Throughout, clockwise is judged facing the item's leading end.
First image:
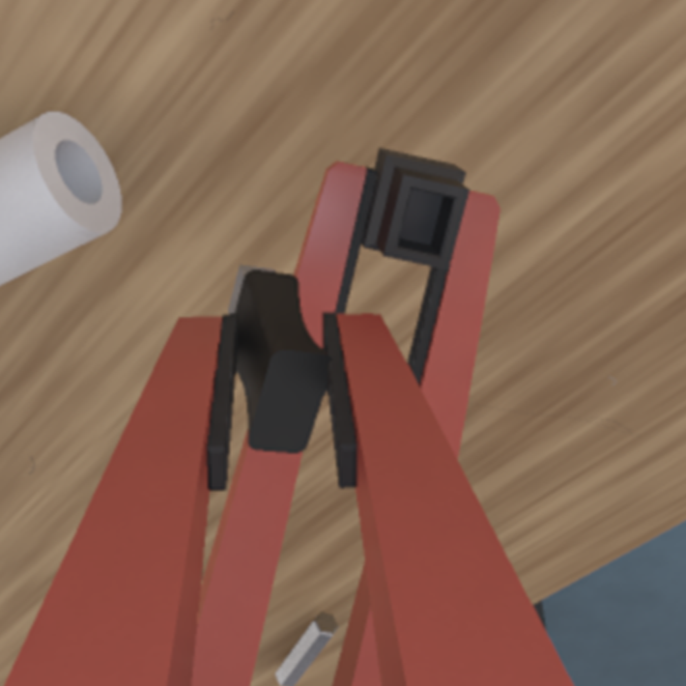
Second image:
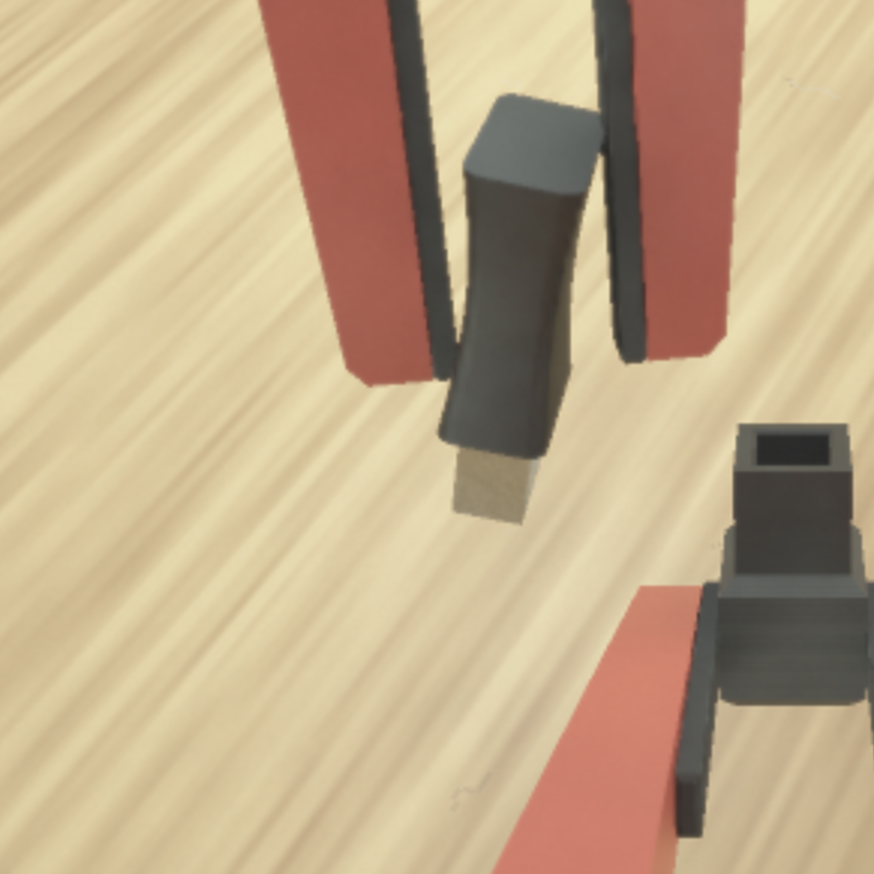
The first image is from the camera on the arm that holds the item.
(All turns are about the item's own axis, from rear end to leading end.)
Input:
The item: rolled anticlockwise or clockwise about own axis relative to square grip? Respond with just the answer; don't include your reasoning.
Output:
anticlockwise
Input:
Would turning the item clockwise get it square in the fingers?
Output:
yes
